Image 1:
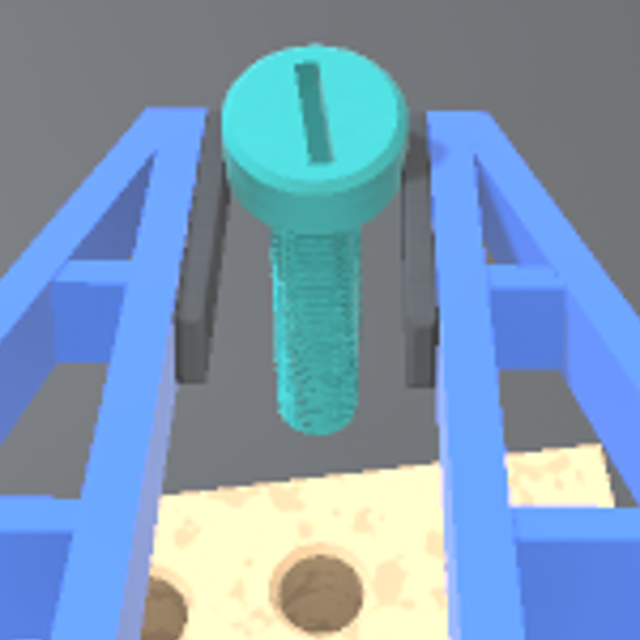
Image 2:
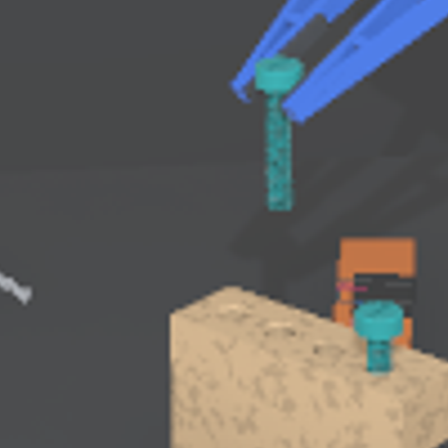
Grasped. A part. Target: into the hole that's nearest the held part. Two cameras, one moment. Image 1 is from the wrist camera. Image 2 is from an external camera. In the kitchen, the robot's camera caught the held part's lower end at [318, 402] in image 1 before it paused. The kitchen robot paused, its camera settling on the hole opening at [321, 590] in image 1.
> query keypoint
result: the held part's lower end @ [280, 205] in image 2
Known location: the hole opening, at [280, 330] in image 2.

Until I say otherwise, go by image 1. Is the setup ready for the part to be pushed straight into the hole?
Yes. It's lined up and straight, so slide it straight in.
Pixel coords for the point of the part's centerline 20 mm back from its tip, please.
[316, 251]
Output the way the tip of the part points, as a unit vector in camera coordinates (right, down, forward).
[0.02, 0.59, 0.80]
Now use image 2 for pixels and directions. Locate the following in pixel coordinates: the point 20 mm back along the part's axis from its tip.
[279, 126]
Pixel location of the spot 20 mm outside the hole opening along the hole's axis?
[279, 253]
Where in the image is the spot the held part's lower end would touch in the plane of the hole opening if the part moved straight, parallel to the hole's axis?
[281, 329]
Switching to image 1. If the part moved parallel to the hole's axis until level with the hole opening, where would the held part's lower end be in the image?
[321, 592]
